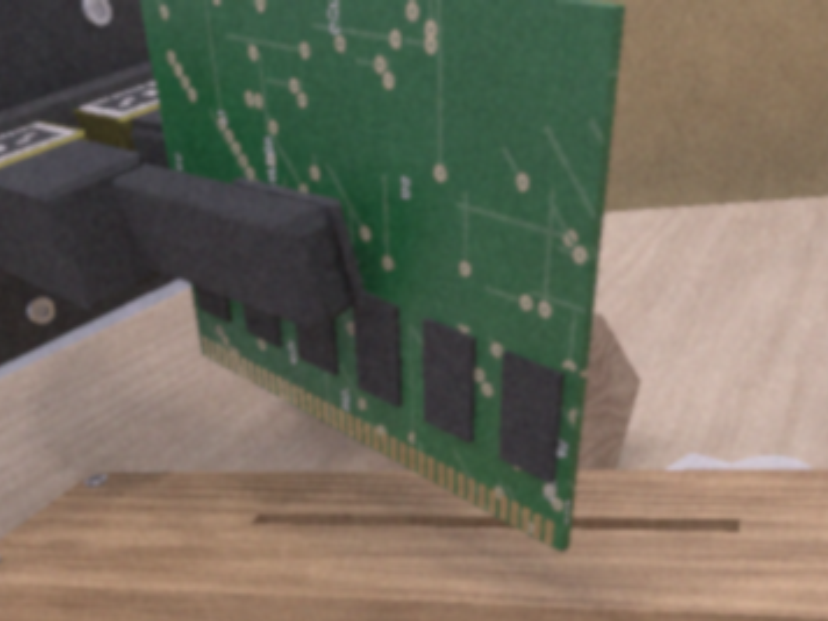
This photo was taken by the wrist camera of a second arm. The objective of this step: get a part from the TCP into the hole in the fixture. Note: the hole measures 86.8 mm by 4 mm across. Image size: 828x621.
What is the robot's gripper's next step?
Tilt the part's top 9° to the left and 6° further from the camera, pivoting on its leading end. Turn it 28° anticlockwise, as seen from its top. Shift the part 16.1 mm to the right and 2.1 mm further from the camera. Then slide it straight in.
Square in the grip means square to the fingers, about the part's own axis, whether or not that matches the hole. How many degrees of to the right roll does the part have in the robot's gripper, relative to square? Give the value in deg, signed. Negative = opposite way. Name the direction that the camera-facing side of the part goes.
-1
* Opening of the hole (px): [476, 521]
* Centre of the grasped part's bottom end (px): [356, 436]
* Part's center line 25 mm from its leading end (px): [345, 275]
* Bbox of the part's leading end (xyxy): [208, 356, 558, 547]
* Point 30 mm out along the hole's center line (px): [445, 352]
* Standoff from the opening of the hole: 20.2 mm
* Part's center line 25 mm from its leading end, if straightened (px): [315, 273]
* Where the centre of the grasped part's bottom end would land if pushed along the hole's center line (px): [383, 547]
